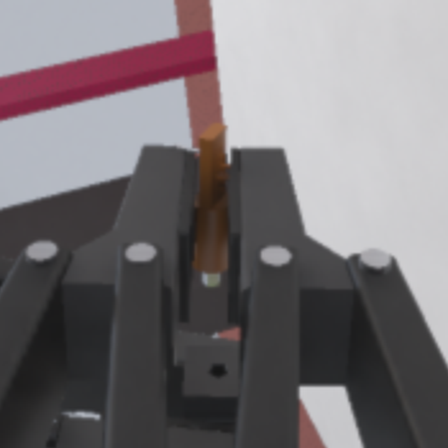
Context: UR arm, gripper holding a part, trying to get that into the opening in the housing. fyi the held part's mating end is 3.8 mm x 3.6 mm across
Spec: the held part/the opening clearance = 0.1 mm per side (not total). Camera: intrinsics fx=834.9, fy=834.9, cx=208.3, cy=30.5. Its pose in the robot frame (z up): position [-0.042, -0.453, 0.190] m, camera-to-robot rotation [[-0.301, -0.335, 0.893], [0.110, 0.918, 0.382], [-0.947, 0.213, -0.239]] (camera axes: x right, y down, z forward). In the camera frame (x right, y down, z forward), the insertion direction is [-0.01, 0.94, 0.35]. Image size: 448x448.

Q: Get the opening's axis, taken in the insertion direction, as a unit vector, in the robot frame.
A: [0.00, 0.99, 0.12]
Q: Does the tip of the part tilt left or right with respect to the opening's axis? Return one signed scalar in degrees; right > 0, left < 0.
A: 0.0
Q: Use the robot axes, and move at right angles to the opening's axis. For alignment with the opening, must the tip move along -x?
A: yes
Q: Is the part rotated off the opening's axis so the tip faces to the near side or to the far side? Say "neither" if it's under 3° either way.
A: neither
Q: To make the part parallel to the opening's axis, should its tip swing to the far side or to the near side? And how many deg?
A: 1.1° to the far side
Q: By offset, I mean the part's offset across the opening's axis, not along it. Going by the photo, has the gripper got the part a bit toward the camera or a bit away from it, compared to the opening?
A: A bit away from the camera, 1.8 mm.
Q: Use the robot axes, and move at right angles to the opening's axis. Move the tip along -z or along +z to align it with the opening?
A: -z
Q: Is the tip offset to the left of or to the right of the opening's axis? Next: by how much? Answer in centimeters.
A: 0.16 cm left
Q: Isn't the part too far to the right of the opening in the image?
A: No
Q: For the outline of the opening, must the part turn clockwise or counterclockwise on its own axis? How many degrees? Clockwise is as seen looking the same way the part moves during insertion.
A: Hard to tell from this view: probably between 18.0° counterclockwise and 63.0° counterclockwise. A closer look or another angle would help.
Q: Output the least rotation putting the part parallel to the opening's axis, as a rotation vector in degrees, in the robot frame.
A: [0, 0, -1]
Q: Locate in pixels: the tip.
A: [211, 281]
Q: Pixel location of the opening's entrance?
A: [218, 370]
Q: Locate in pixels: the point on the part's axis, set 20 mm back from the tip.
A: [212, 194]
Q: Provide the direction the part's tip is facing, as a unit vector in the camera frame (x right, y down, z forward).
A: [-0.01, 0.94, 0.33]
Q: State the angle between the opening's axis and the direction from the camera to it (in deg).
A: 47.5
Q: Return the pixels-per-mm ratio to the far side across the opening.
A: 3.5
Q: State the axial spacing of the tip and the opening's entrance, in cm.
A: 2.07
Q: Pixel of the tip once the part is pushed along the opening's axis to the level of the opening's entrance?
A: [210, 363]
